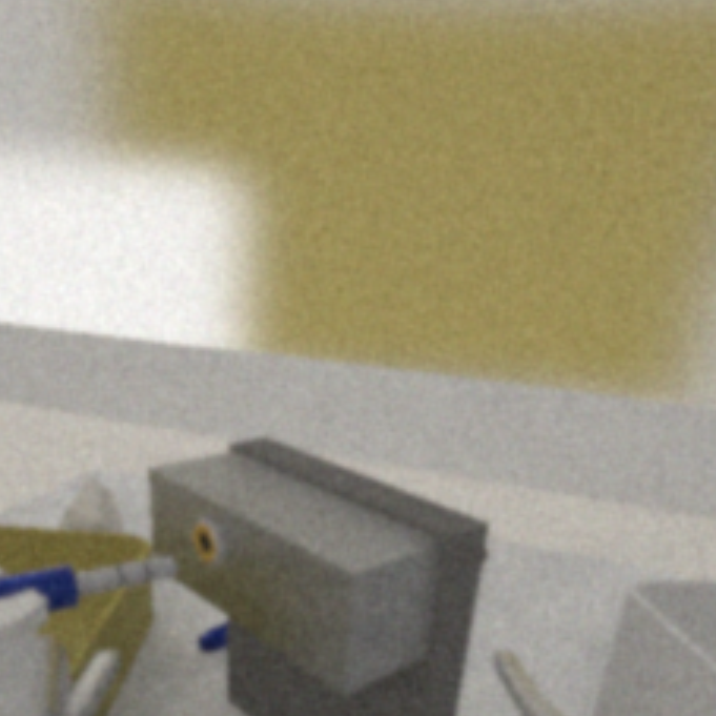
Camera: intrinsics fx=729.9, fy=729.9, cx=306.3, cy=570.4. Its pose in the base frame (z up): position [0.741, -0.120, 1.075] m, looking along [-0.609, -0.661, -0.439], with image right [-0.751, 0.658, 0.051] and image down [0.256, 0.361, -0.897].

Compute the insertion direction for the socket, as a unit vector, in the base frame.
[-1.00, 0.00, 0.00]

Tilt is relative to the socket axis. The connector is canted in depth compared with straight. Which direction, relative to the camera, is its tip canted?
Toward the camera

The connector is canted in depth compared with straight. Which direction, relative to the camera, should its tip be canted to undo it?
Away from the camera

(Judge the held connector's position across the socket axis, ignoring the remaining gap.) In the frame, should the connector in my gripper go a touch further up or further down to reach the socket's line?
up

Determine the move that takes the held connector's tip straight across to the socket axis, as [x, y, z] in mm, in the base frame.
[0.0, 2.9, 6.3]

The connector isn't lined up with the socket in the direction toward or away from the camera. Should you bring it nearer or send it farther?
Nearer

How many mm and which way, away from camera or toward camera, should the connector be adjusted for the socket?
5.6 mm toward the camera.

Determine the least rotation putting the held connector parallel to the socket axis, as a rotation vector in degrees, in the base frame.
[0, 0, 9]

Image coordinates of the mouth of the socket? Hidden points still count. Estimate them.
(205,542)

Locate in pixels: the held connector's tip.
(174,565)

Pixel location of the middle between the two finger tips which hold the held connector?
(20,589)

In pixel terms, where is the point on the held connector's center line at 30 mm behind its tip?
(72,586)

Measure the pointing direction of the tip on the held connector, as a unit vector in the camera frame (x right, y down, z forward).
[0.85, -0.19, 0.50]

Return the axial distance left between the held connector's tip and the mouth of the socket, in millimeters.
8.9 mm

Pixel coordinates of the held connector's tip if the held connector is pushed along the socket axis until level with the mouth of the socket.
(200,558)
